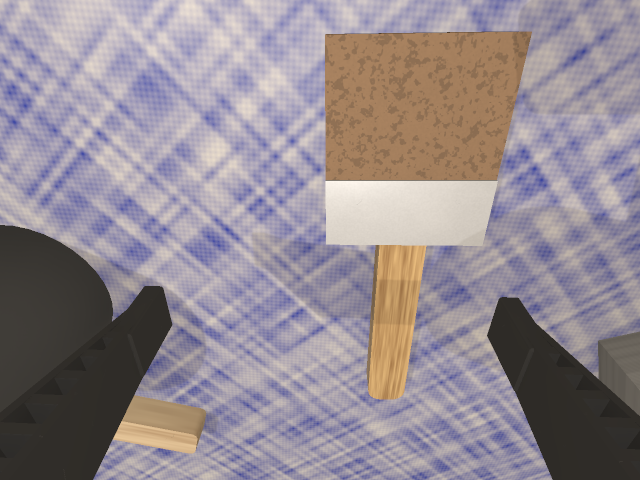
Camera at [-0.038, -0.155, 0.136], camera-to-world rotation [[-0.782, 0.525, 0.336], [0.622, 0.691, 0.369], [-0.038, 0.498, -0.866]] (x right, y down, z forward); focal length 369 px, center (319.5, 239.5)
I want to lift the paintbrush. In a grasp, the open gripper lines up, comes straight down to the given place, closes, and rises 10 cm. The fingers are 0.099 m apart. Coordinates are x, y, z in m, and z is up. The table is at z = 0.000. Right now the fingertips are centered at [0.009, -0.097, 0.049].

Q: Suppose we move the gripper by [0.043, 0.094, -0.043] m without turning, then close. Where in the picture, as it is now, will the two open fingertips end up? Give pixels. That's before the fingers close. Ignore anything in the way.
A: [282, 398] and [465, 406]

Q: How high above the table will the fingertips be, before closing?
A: 0.006 m

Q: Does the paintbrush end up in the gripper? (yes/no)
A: no
